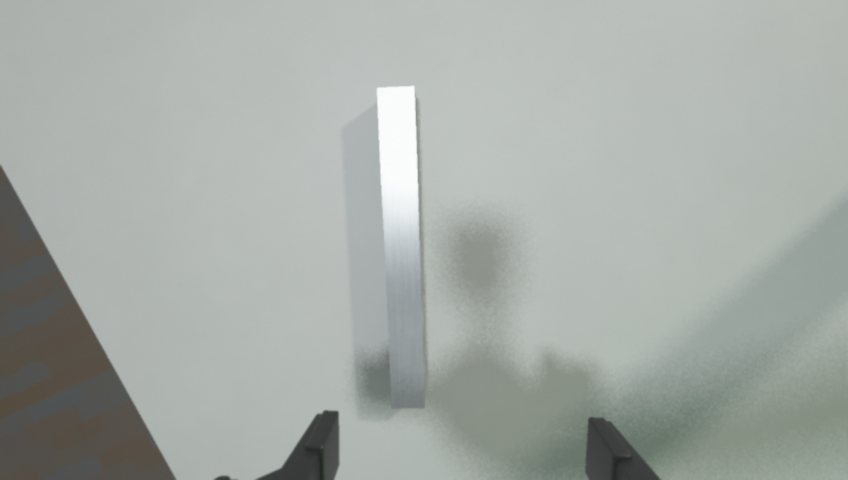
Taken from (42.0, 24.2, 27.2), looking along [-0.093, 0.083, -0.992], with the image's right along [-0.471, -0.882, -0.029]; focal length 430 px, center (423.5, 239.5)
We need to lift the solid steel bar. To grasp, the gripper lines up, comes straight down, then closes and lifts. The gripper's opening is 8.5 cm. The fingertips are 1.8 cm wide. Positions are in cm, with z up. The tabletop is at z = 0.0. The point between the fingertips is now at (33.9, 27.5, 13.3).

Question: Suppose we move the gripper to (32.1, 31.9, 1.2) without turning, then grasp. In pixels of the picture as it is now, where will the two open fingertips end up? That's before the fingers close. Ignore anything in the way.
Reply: (335, 382) and (468, 385)

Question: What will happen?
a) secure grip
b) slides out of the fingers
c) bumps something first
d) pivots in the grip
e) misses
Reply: d

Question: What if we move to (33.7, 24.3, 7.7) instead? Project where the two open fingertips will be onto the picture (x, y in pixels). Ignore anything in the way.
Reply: (426, 344) and (608, 348)

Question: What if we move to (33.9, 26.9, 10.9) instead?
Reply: (364, 398) and (577, 403)

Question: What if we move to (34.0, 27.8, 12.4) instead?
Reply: (335, 427) and (569, 433)

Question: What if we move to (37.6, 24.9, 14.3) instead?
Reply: (345, 323) and (622, 328)

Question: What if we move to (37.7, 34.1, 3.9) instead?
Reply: (243, 336) and (392, 339)

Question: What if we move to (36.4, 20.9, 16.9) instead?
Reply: (486, 325) and (841, 332)
